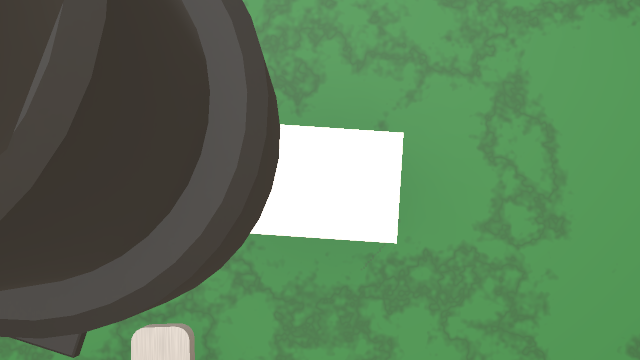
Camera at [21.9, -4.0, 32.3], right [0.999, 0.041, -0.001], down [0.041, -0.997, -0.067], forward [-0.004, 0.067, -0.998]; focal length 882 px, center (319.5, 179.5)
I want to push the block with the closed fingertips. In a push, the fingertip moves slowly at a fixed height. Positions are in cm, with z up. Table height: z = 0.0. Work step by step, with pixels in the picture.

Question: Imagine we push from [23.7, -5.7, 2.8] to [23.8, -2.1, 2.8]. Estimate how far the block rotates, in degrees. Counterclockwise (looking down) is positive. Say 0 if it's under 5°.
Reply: Center of mass: [314, 185]
Path: [372, 292] to [379, 185]
Looking along the push, its line passes 2.2 cm right of the center of mass.
Pushing on the right turns it counterclockwise.
Answer: 37
